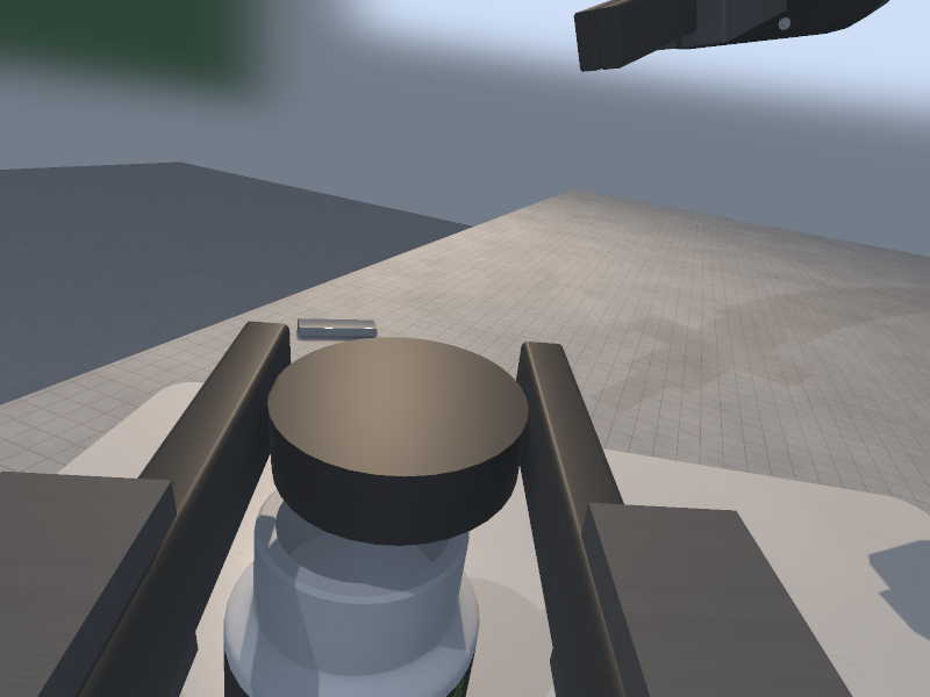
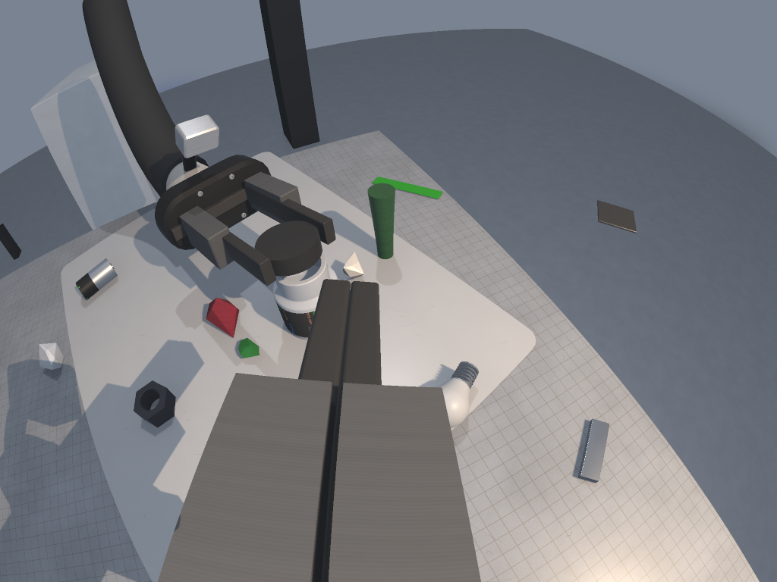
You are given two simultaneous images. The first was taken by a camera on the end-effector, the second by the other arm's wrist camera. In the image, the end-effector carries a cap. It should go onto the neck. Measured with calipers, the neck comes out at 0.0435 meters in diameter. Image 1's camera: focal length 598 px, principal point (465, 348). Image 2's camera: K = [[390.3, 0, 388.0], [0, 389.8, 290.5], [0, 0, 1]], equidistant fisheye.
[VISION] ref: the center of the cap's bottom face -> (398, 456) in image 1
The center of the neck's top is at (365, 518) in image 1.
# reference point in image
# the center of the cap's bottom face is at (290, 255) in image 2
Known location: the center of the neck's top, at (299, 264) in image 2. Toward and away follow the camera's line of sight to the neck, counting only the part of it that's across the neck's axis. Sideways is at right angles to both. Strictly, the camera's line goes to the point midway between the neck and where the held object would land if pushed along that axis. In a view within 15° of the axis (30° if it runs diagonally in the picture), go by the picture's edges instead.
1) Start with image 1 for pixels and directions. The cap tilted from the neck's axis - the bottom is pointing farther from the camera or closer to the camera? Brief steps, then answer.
If it were straight, the cap would be seen about 57° from end-on
It's seen about 52° from end-on
Its back end leans 57 - 52 = 5° closer to the camera, so its bottom points farther from the camera
Final answer: Farther
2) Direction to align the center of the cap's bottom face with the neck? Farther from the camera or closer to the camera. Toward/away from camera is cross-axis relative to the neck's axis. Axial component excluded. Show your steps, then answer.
Image 1: bottom at (398, 456), neck at (365, 518)
Image 2: bottom at (290, 255), neck at (299, 264)
Let g be the gap along the axis, d the offset away from image 1's camera, and s the offset to the right in image 1
s ≈ 5.1 mm
In image 1 it looks 12.2 mm out along the axis: 0.78 g + 0.63 d - 0.02 s = 12.2
In image 2 it looks 8.6 mm out along the axis: 0.74 g - 0.59 d - 0.33 s = 8.6
Solving: g = 14.8 mm, d = 1.2 mm
Final answer: Closer
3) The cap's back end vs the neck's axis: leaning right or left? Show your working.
Bottom at (398, 456)
10 mm back along its center line: (400, 414)
If it were straight, that would be at (403, 412)
The difference has a component of 2.7 px left
At about 5.21 px/mm, that's 2.7 / 5.21 = 0.5 mm
Its back end leans asin(0.5 / 10) = 3° that way, so its bottom points right
Final answer: Left
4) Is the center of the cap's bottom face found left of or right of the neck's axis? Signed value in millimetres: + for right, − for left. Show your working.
Bottom at (398, 456), neck at (365, 518)
Gap along the axis ≈ 14.9 mm
Pushed straight on, it lands at (390, 516)
Its miss has a component of 24.6 px right
Scale that way ≈ 4.85 px/mm
Offset = 24.6 / 4.85 = 5.1 mm
Final answer: 5.1
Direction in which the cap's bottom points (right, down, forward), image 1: [-0.10, 0.89, 0.45]
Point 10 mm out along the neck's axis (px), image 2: (296, 255)
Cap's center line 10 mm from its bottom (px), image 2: (287, 244)
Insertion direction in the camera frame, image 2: [0.04, 0.66, 0.75]
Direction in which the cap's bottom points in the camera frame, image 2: [0.07, 0.72, 0.69]
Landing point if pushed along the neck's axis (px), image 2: (295, 269)
